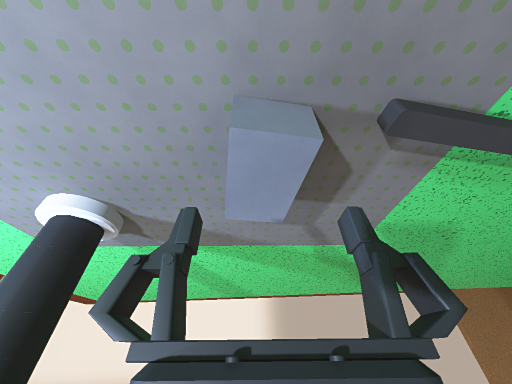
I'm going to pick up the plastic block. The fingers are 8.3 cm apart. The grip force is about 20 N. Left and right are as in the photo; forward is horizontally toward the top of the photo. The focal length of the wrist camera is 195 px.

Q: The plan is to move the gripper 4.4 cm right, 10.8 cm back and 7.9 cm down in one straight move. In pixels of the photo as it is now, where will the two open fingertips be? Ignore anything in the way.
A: (264, 208) and (329, 208)

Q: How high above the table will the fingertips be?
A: 0.9 cm

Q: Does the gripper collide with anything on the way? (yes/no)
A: yes

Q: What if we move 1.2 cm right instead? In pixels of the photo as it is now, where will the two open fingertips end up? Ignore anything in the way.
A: (221, 214) and (361, 214)

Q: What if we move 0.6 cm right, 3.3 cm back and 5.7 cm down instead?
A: (226, 181) and (317, 181)

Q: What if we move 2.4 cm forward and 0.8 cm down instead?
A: (193, 176) and (352, 176)

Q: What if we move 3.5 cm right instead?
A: (260, 214) and (400, 213)

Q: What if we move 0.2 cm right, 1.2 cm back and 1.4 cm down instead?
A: (210, 207) and (332, 206)

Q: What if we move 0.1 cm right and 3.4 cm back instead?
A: (212, 240) and (326, 240)

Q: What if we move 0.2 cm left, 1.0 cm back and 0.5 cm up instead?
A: (199, 231) and (334, 231)
